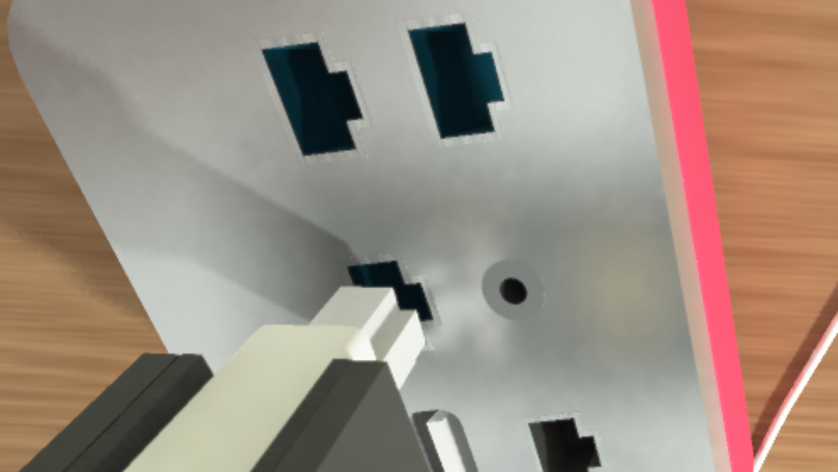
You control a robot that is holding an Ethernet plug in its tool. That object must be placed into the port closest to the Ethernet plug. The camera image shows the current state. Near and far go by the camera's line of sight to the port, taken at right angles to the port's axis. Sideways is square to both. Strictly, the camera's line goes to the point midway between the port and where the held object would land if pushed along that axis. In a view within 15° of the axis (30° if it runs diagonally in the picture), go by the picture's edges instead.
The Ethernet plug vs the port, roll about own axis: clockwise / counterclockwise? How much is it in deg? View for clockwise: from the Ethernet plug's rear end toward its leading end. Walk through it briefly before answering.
Across its leading end, its midline runs from [347, 324] to [413, 325]
Matched to the port, that would run from [348, 328] to [411, 321]
So it's rolled about 9° clockwise
Answer: 9 degrees clockwise
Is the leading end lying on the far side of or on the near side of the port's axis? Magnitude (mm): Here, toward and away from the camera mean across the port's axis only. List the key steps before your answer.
Leading end at [380, 324], port at [387, 306]
Gap along the axis ≈ 2.7 mm
Pushed straight in, it lands at [388, 318]
Its miss has a component of 7.8 px to the far side
Scale that way ≈ 6.37 px/mm
Offset = 7.8 / 6.37 = 1.2 mm
Answer: 1.2 mm to the far side
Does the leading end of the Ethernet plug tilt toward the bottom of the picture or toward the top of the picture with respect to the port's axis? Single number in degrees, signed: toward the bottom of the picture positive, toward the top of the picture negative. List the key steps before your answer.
Leading end at [380, 324]
10 mm back along its center line: [352, 364]
If it were straight, that would be at [345, 350]
The difference has a component of 15.7 px toward the bottom of the picture
At about 8.74 px/mm, that's 15.7 / 8.74 = 1.8 mm
Its rear end leans asin(1.8 / 10) = 10° that way, so its leading end points toward the top of the picture
Answer: -10
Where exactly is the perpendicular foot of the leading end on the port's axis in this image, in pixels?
[379, 312]
